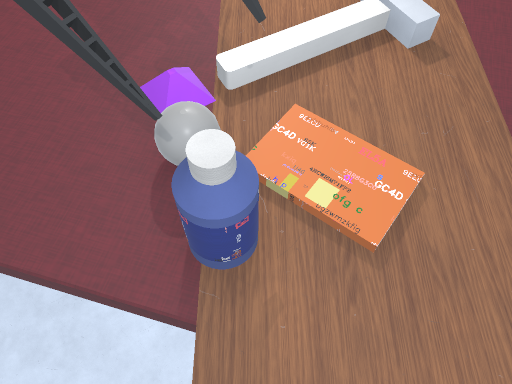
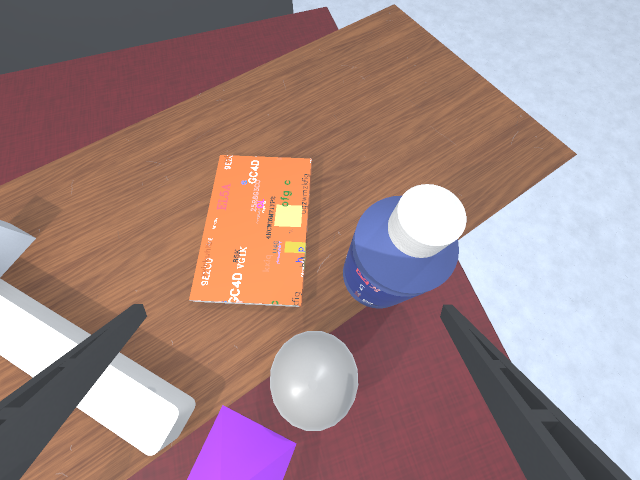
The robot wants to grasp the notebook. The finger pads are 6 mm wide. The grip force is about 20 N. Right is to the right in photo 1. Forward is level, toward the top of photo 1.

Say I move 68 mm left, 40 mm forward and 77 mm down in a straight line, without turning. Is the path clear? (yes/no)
yes
